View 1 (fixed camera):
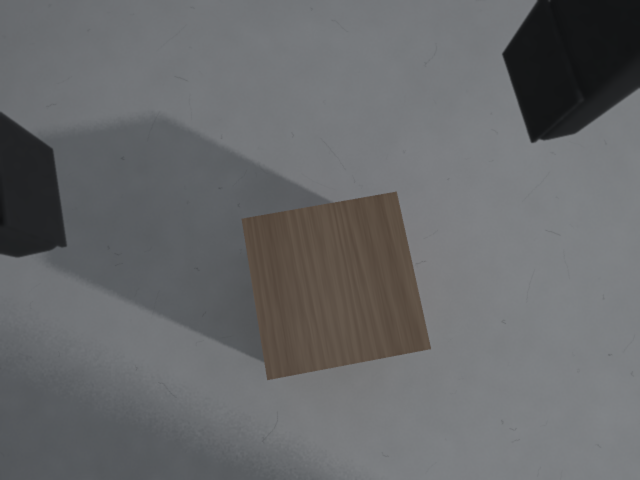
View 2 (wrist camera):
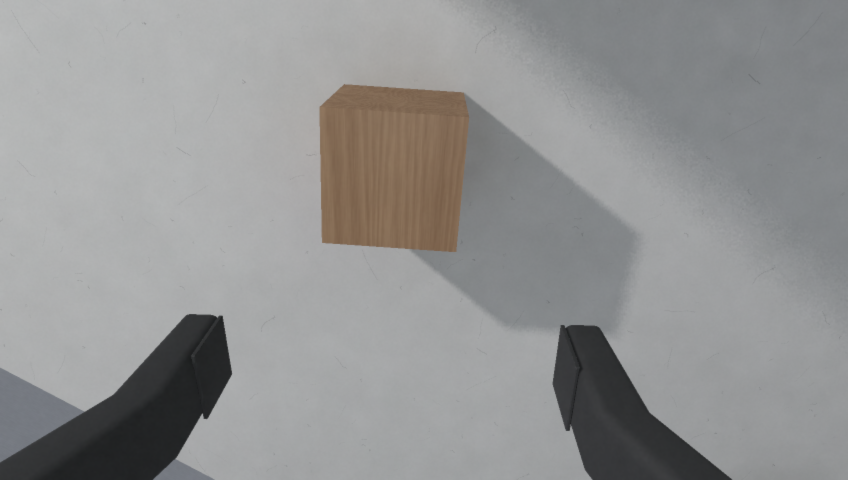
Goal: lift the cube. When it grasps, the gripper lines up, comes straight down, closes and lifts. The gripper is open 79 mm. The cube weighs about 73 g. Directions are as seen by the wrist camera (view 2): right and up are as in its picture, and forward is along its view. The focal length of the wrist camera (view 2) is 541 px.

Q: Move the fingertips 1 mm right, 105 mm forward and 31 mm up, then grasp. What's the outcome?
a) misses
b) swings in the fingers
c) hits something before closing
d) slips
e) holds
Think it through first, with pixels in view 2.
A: Open fingertips: (317, 227) and (498, 232)
Their height above the table: 14 mm
Way in: clear.
The fingers overlap it by 36 mm from their tips.
They meet a corner or a slope.
That's too steep for friction to hold.
Answer: d
